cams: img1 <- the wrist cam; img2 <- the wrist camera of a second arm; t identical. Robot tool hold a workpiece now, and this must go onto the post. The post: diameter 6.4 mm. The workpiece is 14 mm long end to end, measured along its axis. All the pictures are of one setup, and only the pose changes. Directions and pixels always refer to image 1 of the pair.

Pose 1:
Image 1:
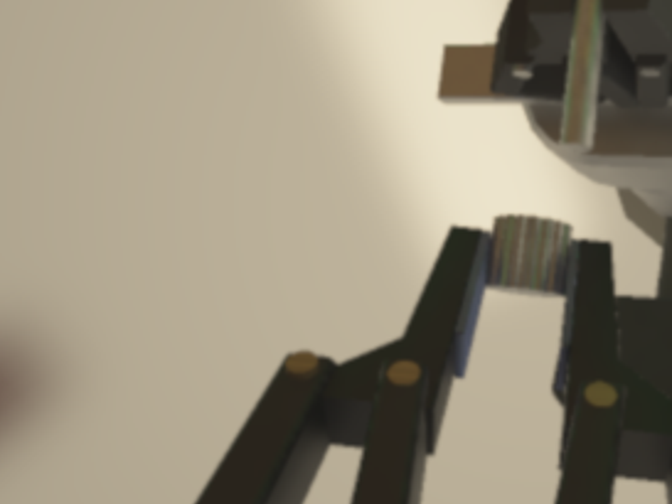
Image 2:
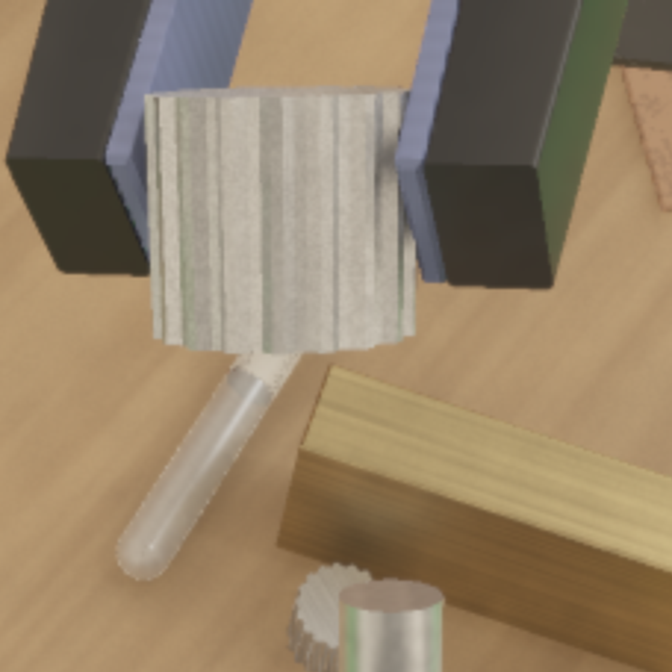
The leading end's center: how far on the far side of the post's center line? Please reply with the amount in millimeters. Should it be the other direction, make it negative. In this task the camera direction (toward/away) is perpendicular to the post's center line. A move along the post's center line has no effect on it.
-0.2
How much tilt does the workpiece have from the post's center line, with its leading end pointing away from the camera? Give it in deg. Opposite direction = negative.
2
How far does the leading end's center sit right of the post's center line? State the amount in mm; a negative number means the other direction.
-6.8
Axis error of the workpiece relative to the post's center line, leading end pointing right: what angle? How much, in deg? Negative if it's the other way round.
1
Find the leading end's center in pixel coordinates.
(533, 222)

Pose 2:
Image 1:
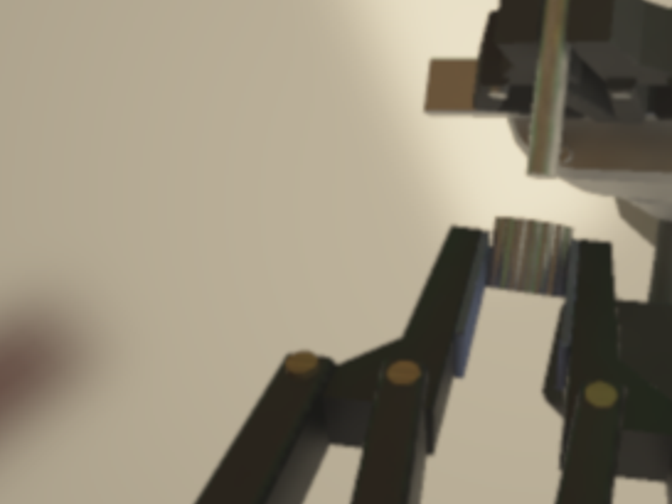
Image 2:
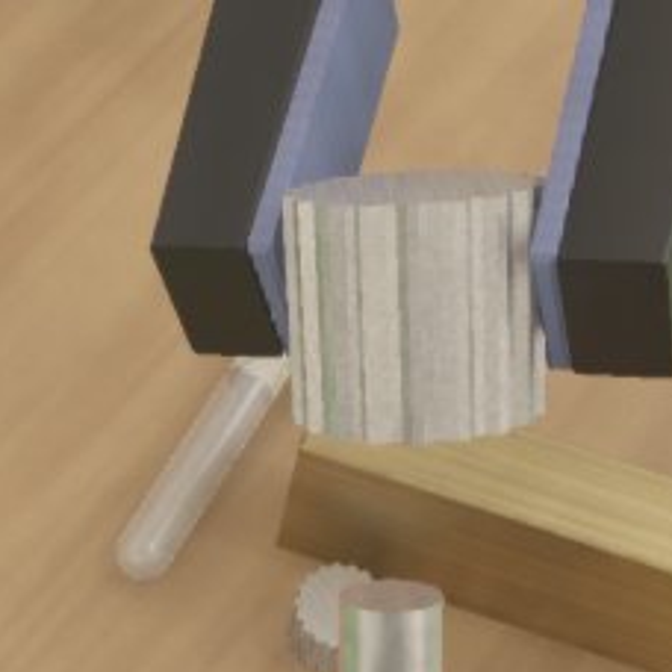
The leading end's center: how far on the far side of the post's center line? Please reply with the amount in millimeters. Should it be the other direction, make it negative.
-6.1
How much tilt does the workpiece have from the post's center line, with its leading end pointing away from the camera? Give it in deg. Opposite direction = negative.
-2
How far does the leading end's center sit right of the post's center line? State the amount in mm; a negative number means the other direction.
-0.3
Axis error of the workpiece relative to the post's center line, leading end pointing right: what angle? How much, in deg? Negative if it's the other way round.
2
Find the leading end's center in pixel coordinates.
(534, 222)

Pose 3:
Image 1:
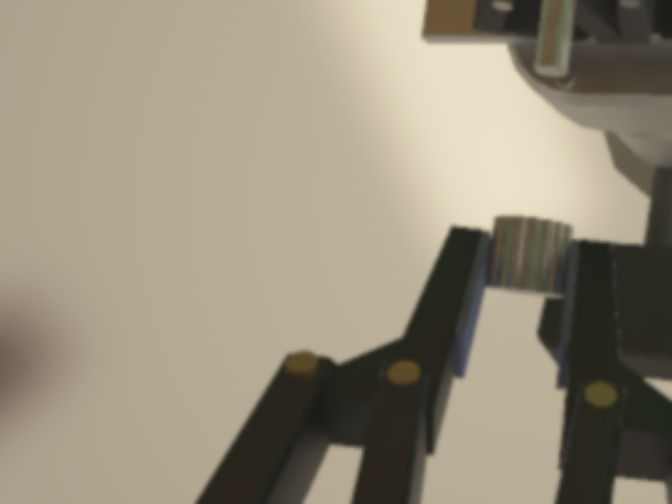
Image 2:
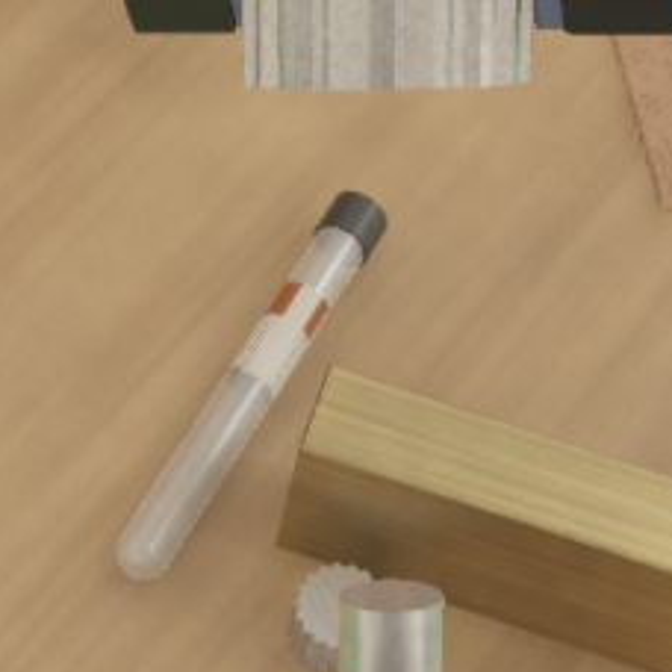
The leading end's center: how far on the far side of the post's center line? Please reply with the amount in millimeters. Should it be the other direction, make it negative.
1.9
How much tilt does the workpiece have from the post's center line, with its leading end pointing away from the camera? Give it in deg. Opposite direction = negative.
2
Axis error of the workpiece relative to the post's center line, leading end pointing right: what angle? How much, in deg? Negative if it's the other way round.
1
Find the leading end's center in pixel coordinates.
(533, 222)
